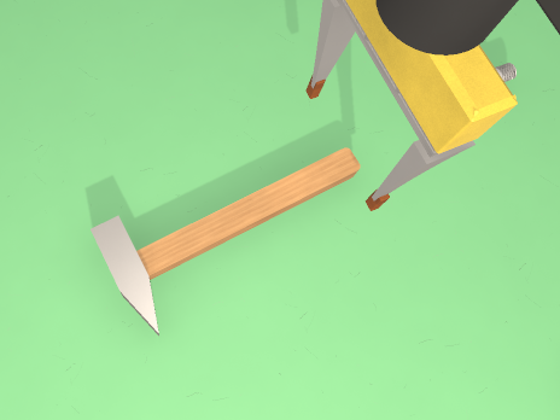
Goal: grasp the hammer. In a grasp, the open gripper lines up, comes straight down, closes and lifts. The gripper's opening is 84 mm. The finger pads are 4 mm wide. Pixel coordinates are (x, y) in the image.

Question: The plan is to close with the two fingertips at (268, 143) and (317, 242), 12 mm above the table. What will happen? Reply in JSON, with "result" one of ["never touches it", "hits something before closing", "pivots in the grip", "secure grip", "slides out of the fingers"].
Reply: {"result": "pivots in the grip"}
